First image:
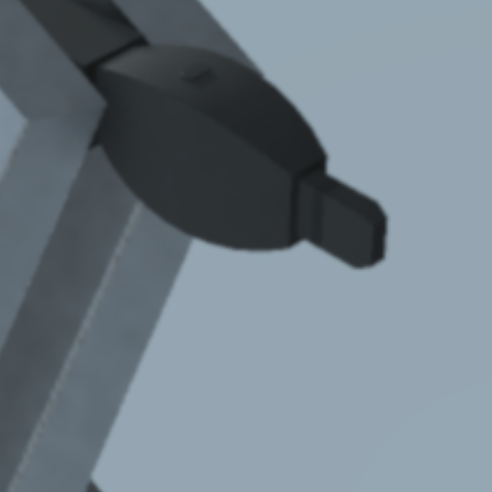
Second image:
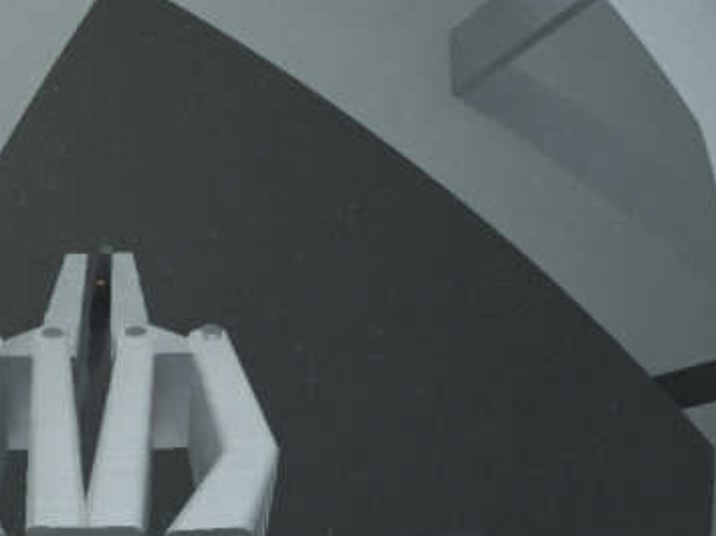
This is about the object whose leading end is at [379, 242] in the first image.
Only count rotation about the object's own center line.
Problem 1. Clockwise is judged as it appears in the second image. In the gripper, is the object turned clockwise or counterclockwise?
Clockwise
